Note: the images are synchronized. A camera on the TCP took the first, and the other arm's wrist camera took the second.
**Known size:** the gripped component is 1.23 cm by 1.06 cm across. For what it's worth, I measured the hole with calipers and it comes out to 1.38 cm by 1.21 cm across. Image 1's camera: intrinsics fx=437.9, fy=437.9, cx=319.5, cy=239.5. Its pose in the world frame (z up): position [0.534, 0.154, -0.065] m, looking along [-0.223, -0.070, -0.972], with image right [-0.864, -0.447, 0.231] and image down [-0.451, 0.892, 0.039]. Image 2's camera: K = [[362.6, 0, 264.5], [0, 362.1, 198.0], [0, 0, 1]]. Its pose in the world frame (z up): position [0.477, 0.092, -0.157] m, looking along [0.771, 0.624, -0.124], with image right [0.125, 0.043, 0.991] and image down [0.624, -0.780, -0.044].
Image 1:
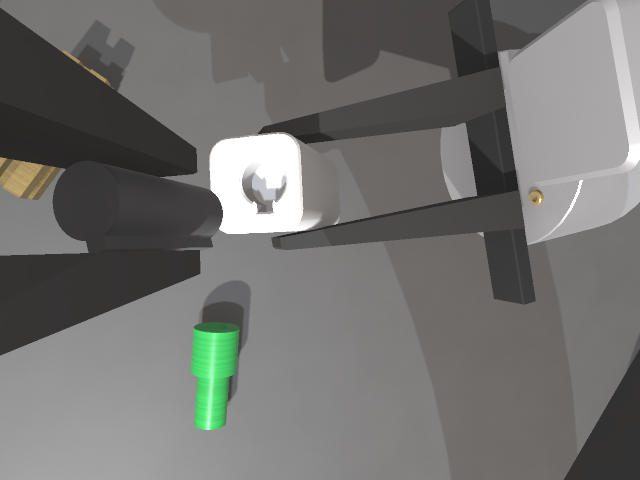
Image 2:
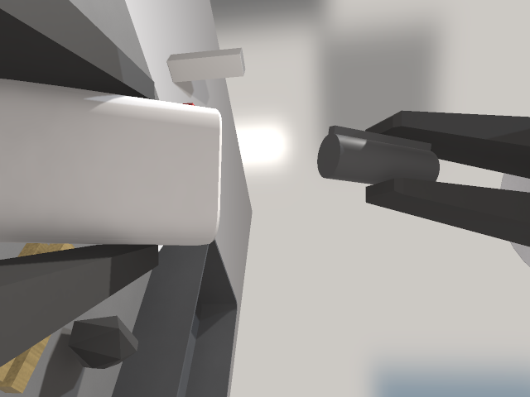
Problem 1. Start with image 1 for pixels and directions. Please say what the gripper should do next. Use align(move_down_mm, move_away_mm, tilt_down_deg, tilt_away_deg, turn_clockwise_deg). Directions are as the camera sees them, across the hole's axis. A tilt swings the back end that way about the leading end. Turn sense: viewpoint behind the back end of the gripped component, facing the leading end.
align(-9.3, -0.6, 2, 0, 14)
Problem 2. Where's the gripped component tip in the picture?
(198, 214)
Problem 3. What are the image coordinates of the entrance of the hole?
(262, 181)
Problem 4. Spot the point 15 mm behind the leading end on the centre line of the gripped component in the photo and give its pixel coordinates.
(149, 208)
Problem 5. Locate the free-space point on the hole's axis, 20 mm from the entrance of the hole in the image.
(226, 172)
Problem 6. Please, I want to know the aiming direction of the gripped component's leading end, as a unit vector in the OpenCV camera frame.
[0.25, 0.01, 0.97]
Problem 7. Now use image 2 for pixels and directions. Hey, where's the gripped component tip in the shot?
(328, 155)
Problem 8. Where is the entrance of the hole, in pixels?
(209, 182)
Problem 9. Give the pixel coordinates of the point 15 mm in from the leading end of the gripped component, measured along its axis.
(381, 164)
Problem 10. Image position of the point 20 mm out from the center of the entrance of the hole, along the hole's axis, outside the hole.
(301, 189)
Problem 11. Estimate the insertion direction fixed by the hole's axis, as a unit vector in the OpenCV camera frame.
[-0.94, -0.06, -0.34]
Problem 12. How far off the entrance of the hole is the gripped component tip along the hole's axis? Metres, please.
0.0283 m
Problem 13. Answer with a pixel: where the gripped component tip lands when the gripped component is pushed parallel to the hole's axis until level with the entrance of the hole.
(208, 142)
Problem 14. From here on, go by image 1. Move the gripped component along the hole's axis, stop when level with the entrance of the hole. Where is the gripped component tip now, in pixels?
(255, 217)
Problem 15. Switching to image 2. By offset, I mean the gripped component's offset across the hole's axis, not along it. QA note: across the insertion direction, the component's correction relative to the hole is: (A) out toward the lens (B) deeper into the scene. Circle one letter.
A
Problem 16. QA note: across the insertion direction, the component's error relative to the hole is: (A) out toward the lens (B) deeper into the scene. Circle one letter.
B
